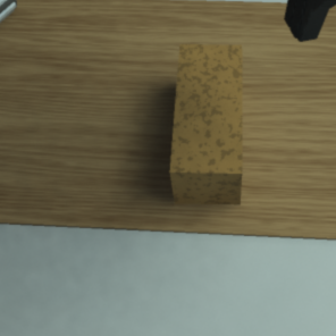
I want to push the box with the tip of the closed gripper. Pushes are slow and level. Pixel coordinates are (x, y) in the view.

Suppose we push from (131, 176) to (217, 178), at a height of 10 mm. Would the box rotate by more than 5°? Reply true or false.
true
